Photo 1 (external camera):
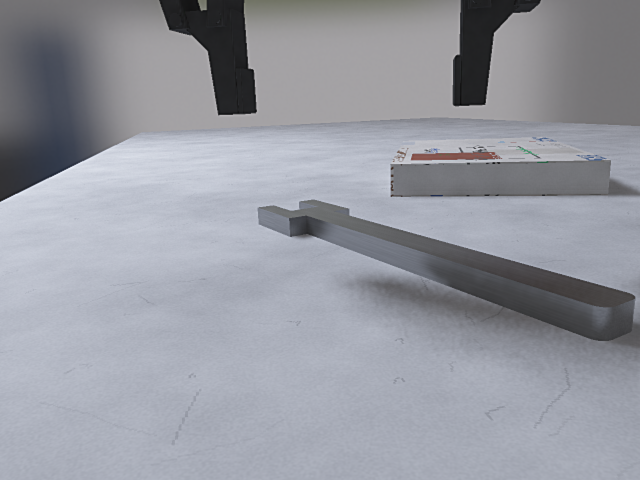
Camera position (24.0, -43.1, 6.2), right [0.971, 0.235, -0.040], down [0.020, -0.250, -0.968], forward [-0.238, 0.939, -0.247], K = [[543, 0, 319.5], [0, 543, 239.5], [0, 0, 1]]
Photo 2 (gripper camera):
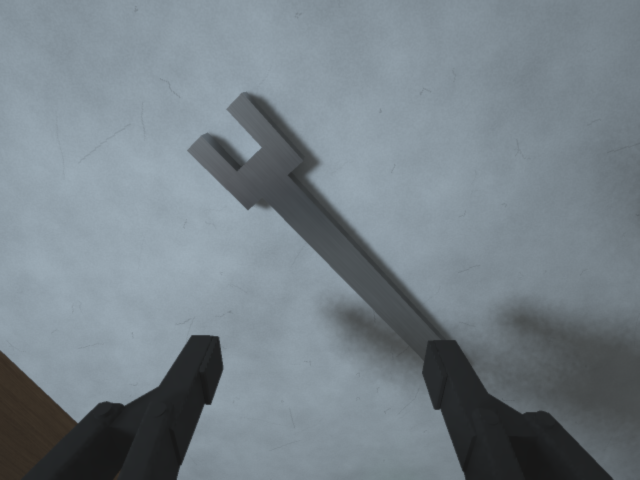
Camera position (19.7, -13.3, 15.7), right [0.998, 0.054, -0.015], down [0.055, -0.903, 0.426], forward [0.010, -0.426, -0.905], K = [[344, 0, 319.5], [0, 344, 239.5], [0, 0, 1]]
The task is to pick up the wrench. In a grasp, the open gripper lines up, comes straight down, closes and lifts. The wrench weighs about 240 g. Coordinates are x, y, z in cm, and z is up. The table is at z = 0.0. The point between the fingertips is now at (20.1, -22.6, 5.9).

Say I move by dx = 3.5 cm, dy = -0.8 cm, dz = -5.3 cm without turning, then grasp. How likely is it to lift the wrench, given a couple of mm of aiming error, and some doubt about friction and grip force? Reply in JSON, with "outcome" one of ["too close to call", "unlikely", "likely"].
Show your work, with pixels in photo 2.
Open fingertips: (317, 294) and (462, 296)
Their height above the table: 0.6 cm
Way in: clear.
The fingers overlap it by 0.4 cm from their tips.
Width at the pads: 3.5 cm
Once gripped, the pads press on it head-on.
Weight: about 240 g
Center of mass: (344, 255), 3.1 cm horizontally from the middle of where it's gripped
The pads can hold that.
Answer: {"outcome": "likely"}

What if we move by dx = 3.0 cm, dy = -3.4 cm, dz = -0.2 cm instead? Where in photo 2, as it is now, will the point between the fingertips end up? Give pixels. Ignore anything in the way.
(390, 414)

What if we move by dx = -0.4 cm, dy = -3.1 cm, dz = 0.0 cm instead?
(309, 410)
